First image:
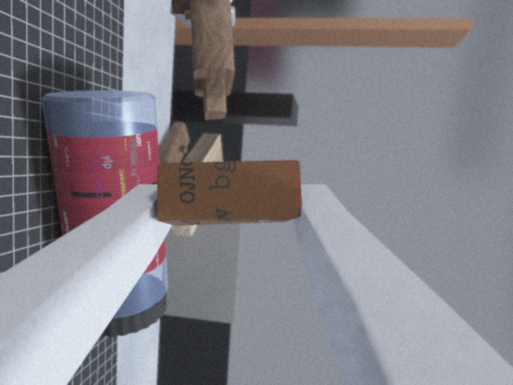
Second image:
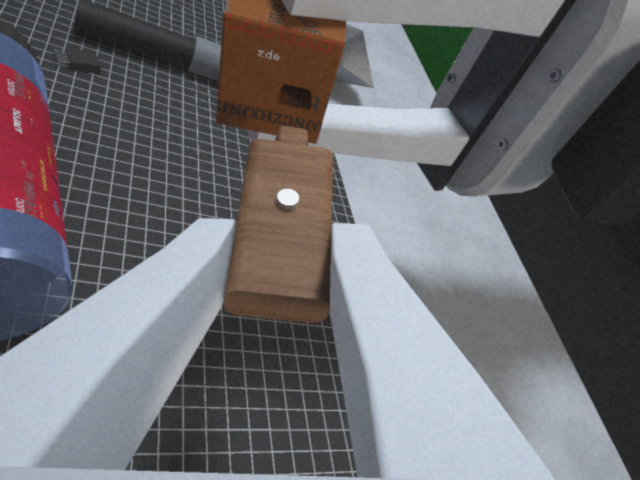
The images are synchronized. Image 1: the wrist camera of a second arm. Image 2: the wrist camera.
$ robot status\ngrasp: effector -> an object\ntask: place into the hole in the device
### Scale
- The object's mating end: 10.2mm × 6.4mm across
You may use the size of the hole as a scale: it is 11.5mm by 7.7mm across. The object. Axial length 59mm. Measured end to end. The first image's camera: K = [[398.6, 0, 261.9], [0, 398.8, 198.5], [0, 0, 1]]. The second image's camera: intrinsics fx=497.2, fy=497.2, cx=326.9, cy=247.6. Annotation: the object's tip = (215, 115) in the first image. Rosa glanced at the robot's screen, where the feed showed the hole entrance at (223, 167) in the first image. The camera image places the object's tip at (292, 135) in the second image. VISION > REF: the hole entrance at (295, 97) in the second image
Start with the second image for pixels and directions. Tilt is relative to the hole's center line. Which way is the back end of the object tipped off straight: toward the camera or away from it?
The back end is tipped away from the camera.
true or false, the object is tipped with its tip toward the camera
true
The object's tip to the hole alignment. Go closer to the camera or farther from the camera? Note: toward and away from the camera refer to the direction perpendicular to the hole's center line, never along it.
Closer
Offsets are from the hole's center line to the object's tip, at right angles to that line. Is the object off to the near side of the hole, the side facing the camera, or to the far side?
far
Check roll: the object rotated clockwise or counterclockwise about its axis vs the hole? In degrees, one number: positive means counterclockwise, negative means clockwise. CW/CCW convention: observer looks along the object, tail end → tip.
3
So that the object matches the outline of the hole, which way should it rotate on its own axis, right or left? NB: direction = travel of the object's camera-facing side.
Right
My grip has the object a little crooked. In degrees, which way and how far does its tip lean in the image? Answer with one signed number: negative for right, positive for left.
2°
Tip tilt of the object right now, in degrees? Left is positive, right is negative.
+2°
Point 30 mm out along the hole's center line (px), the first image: (220, 72)
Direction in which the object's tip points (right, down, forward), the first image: [0.06, 1.00, -0.07]
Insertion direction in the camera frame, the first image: [0.04, 0.99, -0.10]
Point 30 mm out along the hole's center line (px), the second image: (285, 161)
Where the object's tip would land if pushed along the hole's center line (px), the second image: (297, 102)
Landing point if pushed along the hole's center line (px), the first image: (216, 167)
